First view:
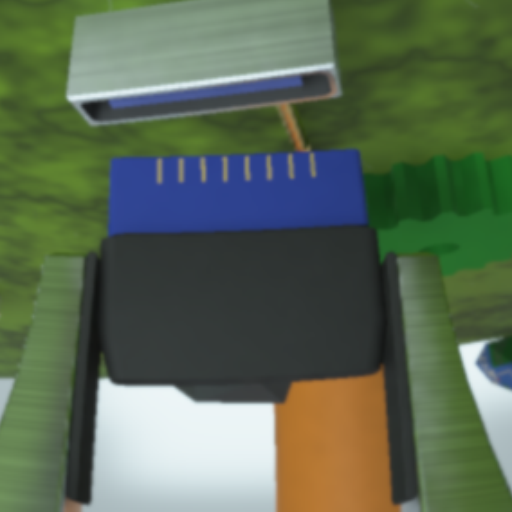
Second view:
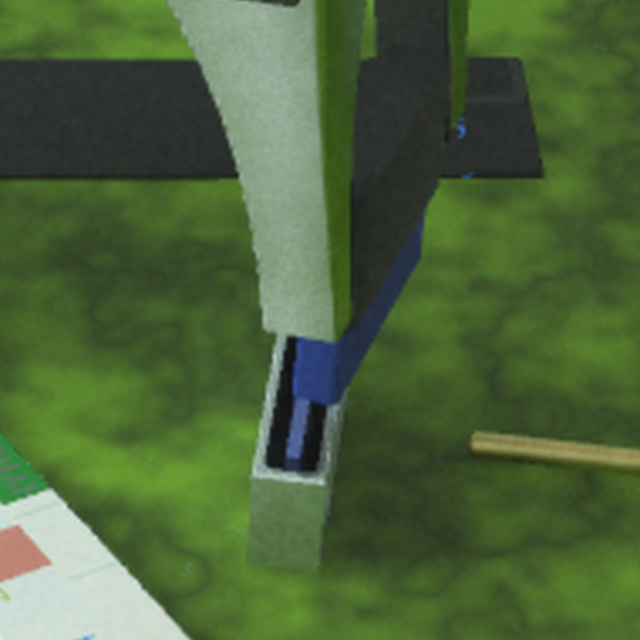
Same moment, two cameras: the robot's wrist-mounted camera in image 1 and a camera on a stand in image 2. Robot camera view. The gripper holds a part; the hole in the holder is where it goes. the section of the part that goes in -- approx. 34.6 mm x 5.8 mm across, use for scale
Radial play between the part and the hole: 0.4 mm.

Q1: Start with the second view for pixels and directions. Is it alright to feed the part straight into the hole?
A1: Not yet. Twist the part 13° anticlockwise, as seen from its tail end. Shift the part 5.9 mm to the left and 2.8 mm nearer to the camera. Then slide it straight in.
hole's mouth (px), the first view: [203, 99]
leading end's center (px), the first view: [235, 161]
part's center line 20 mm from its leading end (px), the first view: [241, 300]
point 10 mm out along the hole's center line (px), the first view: [203, 165]
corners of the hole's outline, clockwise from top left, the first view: [77, 102], [326, 71], [332, 94], [94, 122]
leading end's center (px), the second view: [357, 325]
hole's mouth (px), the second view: [305, 382]
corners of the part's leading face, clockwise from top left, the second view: [378, 245], [422, 256], [335, 409], [290, 397]
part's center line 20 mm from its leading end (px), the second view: [371, 192]
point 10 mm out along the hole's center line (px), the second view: [309, 318]
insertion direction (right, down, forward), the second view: [0.00, 0.79, 0.61]
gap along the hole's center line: 7.4 mm
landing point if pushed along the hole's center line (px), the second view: [353, 372]
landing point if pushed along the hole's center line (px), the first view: [234, 115]
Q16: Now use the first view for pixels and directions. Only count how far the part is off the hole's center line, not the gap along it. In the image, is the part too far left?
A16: No
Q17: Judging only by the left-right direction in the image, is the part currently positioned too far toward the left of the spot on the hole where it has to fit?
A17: No
